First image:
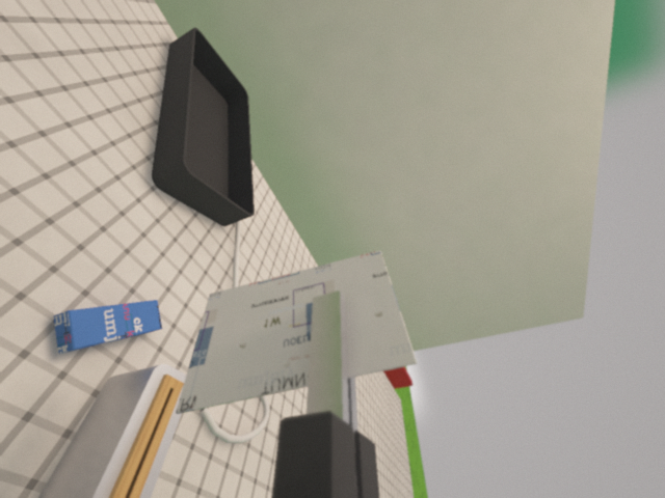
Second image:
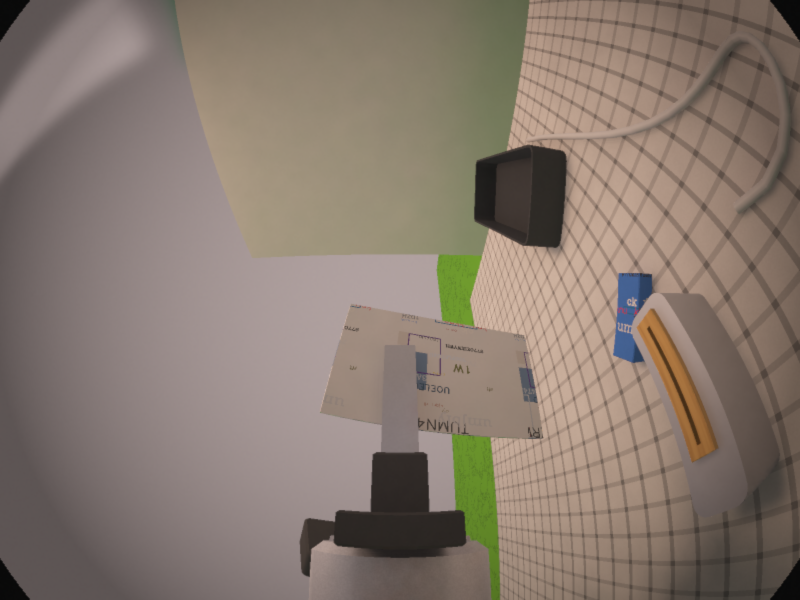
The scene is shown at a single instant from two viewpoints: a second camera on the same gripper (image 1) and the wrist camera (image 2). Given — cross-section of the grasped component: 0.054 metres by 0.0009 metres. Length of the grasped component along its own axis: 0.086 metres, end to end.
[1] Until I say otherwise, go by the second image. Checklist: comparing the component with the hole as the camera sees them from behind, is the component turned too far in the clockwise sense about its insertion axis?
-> No
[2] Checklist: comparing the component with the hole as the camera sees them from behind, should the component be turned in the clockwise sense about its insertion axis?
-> Yes
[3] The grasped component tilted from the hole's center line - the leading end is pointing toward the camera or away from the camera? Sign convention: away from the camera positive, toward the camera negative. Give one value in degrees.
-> 6
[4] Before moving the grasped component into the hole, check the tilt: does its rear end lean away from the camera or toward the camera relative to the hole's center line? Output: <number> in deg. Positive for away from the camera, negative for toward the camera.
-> -6
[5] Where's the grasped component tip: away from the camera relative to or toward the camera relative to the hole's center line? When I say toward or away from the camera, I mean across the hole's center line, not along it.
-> away
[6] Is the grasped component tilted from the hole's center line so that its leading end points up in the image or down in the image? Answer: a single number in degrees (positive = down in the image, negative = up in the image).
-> 9
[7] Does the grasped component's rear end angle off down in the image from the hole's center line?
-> no
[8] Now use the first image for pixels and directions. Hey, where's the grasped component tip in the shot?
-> (195, 344)
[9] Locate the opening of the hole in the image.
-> (147, 448)
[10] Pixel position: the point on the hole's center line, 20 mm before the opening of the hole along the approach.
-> (179, 443)
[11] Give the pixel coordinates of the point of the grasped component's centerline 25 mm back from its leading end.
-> (250, 331)
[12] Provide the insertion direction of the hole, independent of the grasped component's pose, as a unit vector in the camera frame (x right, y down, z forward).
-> [-0.91, 0.30, 0.29]
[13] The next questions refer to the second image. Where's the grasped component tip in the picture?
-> (534, 382)
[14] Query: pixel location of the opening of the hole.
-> (674, 381)
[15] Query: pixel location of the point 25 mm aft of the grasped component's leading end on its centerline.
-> (483, 376)
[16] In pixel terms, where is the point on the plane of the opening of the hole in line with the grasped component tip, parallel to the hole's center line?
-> (612, 372)
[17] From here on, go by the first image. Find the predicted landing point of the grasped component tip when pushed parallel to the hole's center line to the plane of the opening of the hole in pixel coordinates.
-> (117, 364)
